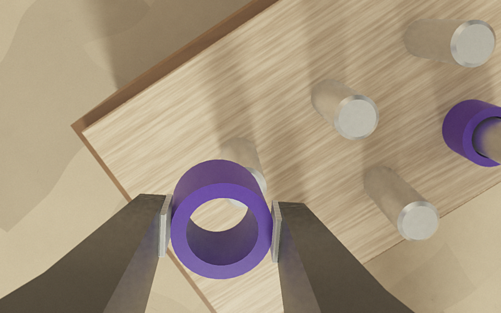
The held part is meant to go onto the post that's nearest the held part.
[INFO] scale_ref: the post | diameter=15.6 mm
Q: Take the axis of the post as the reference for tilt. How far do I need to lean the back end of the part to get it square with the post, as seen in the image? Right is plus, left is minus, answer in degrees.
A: -3°

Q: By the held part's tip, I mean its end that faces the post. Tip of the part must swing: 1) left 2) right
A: 2

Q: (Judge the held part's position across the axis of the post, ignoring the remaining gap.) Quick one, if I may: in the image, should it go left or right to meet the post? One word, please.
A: right

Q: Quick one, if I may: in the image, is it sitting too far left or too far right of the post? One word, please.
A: left

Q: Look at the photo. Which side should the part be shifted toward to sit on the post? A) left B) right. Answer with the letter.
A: B

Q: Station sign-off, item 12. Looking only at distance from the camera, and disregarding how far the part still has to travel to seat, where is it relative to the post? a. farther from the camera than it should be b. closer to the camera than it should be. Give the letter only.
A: b

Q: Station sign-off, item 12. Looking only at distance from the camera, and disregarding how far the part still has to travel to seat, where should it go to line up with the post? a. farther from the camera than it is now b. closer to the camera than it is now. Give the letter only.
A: a
